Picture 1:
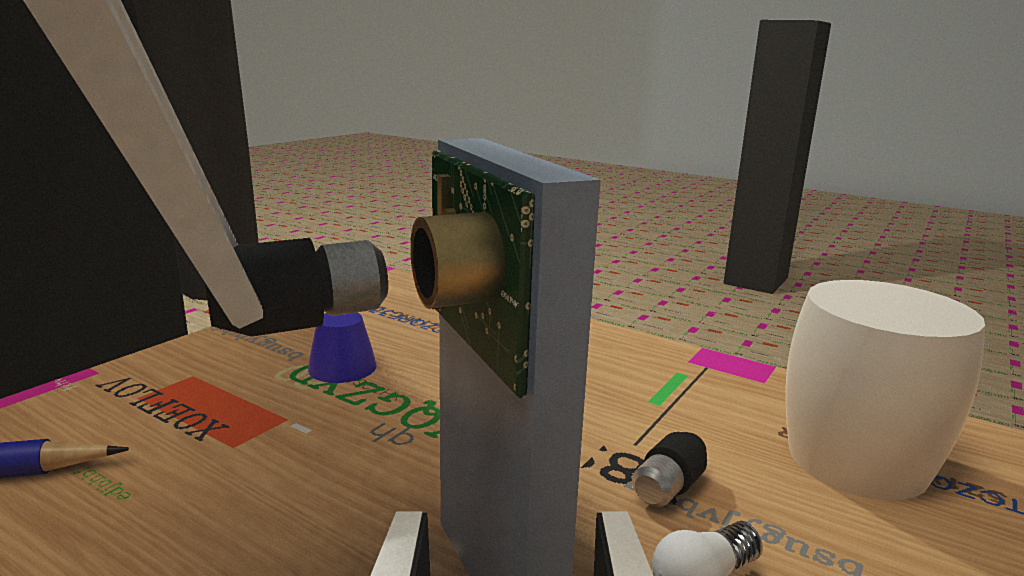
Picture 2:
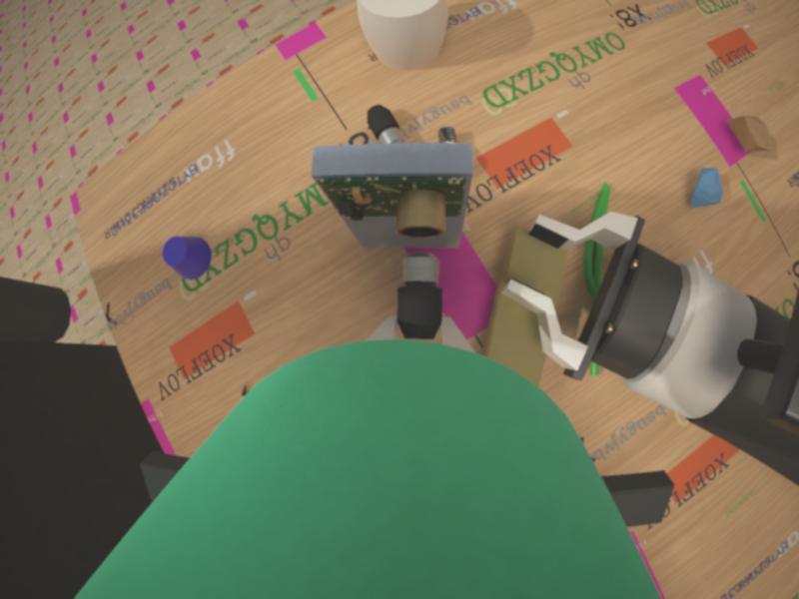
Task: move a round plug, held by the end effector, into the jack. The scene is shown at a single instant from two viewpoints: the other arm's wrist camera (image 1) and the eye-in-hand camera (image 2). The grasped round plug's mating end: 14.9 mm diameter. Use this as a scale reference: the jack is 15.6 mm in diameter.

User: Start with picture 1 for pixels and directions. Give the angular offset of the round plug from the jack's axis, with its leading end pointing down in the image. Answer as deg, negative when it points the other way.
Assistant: -1
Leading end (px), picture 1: (381, 273)
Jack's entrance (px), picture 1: (423, 263)
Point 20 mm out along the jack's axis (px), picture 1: (330, 272)
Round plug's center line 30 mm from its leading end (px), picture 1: (231, 292)
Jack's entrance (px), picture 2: (420, 232)
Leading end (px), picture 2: (420, 254)
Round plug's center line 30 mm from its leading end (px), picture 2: (419, 327)
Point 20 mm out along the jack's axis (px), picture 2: (420, 279)
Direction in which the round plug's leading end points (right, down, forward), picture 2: [0.02, -1.00, 0.09]
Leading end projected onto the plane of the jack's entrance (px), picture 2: (421, 233)
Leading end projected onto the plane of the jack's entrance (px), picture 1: (423, 269)
